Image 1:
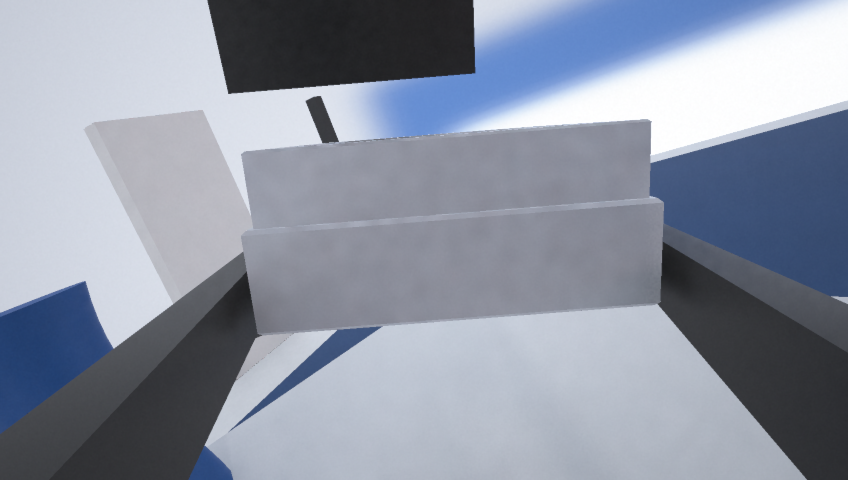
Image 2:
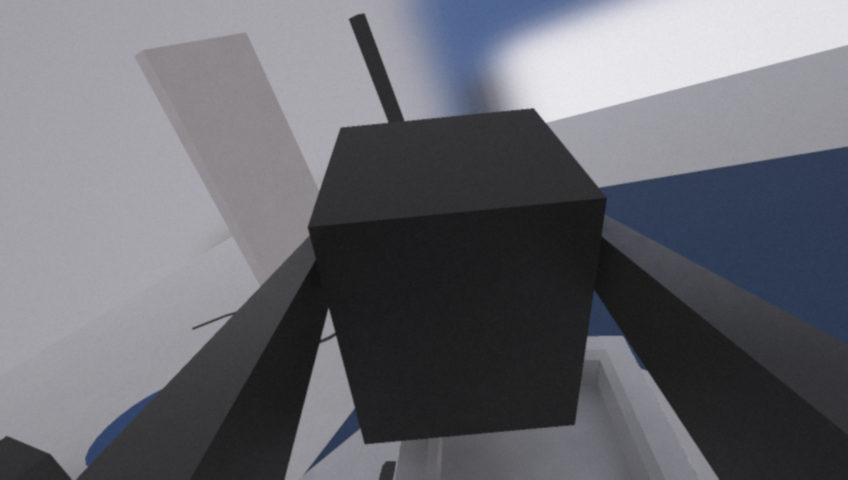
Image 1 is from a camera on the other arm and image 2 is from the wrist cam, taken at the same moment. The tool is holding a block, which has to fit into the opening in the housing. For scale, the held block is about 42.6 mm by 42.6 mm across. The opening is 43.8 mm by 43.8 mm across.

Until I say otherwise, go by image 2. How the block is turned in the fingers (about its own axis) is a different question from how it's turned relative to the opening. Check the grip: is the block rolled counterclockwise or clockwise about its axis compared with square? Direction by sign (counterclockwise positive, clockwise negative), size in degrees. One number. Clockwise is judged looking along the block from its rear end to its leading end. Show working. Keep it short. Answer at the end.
Across its leading end, its midline runs from [370, 364] to [546, 347]
Square in the fingers, that would run from [370, 364] to [546, 347]
So it's rolled about 0°
So: 0
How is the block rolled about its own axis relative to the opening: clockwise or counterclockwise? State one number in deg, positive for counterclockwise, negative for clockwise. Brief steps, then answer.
Across its leading end, its midline runs from [370, 364] to [546, 347]
Matched to the opening, that would run from [371, 356] to [548, 354]
So it's rolled about 6° counterclockwise
So: +6
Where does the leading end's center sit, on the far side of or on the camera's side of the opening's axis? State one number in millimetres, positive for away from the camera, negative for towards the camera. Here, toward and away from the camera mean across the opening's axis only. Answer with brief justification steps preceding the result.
Image 2: leading end at [458, 355], opening at [530, 411]
Image 1: leading end at [355, 76], opening at [437, 134]
Let g be the gap along the axis, d the offset away from image 2's camera, and s the offset to the right in image 2
s ≈ -16.7 mm
In image 2 it looks 11.1 mm out along the axis: 0.73 g + 0.68 d + 0.06 s = 11.1
In image 1 it looks 13.5 mm out along the axis: 1.0 g + 0.01 d = 13.5
Solving: g = 13.5 mm, d = 3.3 mm
So: +3.3
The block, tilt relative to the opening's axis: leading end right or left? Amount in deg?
Left, 1°
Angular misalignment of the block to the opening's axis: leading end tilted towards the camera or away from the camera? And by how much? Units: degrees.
Away, 10°
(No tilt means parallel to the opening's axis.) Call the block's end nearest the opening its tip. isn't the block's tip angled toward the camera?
no
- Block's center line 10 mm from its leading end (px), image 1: [349, 25]
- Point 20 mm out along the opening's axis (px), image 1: [430, 33]
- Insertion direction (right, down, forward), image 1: [0.08, 0.97, 0.22]
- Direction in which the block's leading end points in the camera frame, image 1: [0.07, 0.92, 0.39]
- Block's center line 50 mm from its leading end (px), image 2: [445, 163]
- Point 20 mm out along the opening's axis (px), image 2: [531, 342]
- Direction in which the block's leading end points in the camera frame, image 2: [0.09, 0.84, 0.54]
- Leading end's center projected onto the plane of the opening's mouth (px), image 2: [461, 399]
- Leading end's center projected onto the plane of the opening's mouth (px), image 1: [362, 140]
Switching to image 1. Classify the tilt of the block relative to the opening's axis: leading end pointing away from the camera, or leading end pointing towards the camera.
Away
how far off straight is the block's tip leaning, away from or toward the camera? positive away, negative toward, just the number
+10°
